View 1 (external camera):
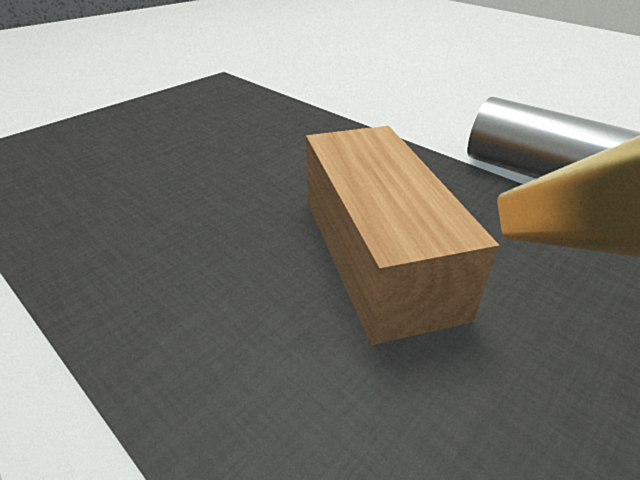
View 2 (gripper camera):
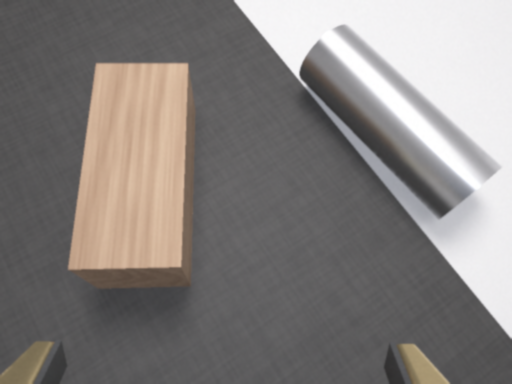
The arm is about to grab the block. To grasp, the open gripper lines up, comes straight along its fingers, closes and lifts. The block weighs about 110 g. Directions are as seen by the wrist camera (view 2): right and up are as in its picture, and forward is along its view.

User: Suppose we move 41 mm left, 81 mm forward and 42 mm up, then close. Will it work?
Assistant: Yes

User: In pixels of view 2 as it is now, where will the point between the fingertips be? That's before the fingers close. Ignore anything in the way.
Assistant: (151, 200)

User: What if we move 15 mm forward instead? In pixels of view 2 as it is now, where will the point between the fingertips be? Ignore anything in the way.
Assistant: (231, 336)

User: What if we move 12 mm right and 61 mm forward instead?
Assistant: (265, 300)

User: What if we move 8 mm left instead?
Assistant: (200, 353)

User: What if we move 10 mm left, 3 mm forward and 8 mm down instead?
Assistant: (194, 376)
